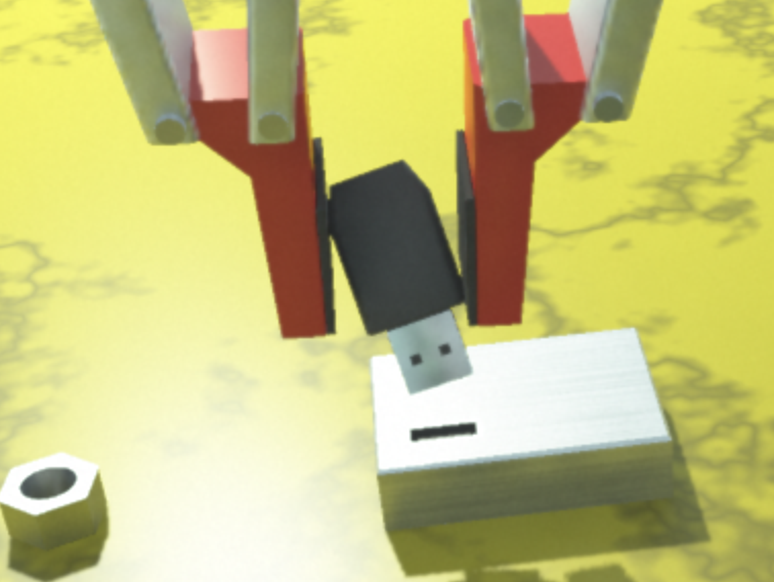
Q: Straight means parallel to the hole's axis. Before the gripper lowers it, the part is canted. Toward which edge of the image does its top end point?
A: Left
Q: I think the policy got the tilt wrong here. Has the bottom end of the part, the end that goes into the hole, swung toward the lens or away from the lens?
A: toward
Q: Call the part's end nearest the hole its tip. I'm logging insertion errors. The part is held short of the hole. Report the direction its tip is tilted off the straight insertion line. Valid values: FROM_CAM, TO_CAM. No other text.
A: TO_CAM
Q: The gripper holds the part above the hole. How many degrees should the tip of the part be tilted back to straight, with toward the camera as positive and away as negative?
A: -30°
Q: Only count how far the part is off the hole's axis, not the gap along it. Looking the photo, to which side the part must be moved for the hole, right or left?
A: Left
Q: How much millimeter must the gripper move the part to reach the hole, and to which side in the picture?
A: 0.7 mm to the left
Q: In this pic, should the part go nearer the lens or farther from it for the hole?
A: Farther
